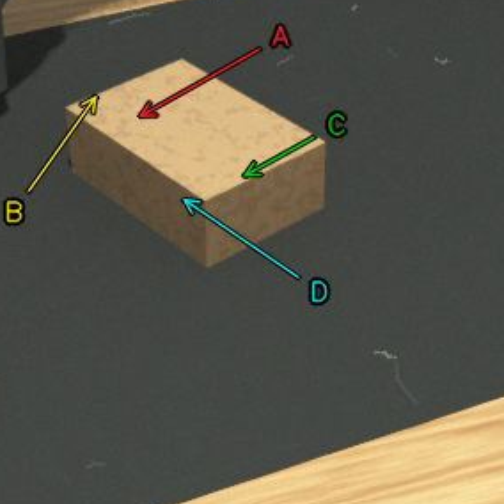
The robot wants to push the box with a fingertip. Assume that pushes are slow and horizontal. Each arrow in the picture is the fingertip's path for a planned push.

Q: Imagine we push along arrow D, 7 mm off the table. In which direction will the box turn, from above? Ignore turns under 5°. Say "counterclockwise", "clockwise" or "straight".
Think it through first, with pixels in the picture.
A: The push goes from (298, 277) to (184, 199).
In the picture, it goes mostly left.
The center of mass is at (193, 157). Projected to the push's height, it's at (194, 167).
The push's line passes below the center of mass.
Pushing left, below the center of mass, turns it clockwise.
Answer: clockwise
